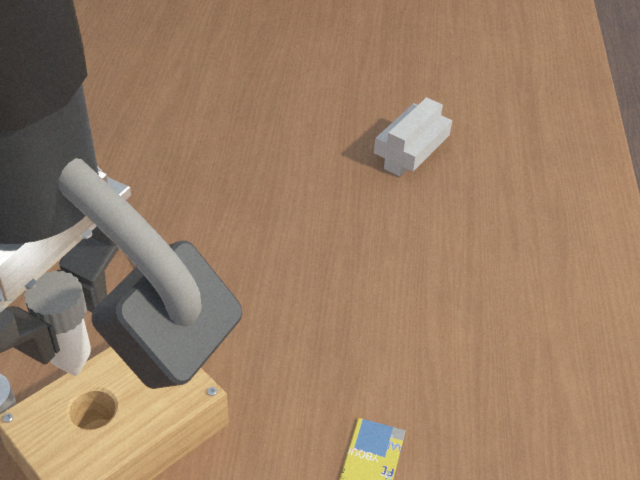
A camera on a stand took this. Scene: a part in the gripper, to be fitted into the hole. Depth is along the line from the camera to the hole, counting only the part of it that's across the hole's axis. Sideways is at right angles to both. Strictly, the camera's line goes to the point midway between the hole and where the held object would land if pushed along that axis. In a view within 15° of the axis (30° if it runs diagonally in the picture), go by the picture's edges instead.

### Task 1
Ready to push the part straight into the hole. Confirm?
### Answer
Not yet. Tilt the part's upper end 3.3 degrees away from the viewer, pivoting on its bottom. Move the part 3.4 mm to the right and 5.7 mm toward the viewer. Then slide it straight in.
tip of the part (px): (75, 371)
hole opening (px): (92, 408)
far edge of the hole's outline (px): (87, 390)
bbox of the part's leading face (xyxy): [70, 367, 80, 375]
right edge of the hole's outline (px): (114, 401)
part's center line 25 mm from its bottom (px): (67, 342)
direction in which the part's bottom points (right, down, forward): [-0.06, 0.66, 0.75]
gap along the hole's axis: 26.2 mm
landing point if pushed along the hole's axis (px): (83, 401)
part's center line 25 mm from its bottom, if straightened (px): (67, 340)
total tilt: 3.3 degrees
